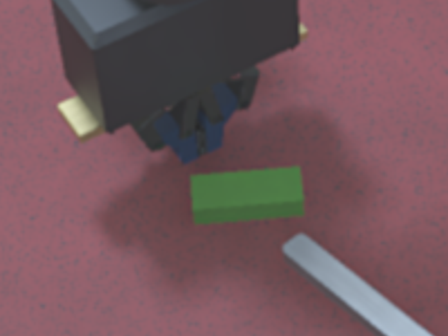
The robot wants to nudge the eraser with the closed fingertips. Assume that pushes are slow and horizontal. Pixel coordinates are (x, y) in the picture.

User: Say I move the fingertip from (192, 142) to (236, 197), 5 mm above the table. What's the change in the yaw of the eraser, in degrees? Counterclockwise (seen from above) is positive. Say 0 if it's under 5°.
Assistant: 27
